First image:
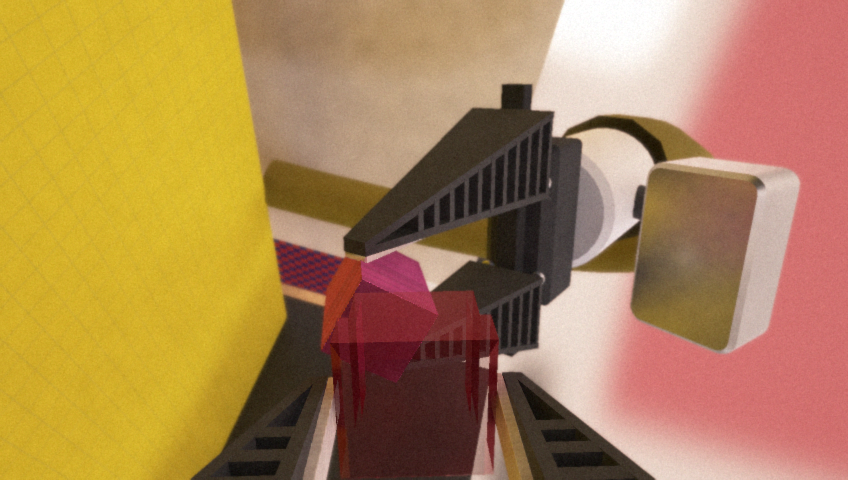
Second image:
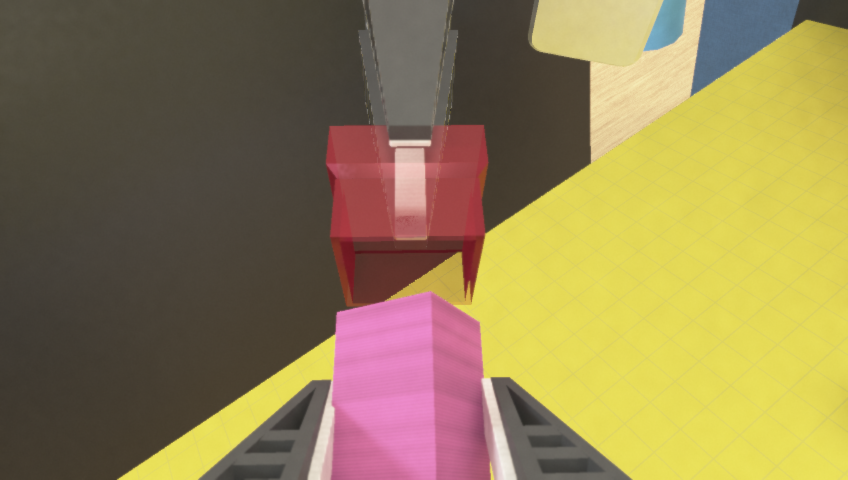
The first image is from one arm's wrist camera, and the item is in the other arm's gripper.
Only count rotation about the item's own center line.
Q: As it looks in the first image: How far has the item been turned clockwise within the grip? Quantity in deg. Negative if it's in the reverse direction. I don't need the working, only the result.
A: 31
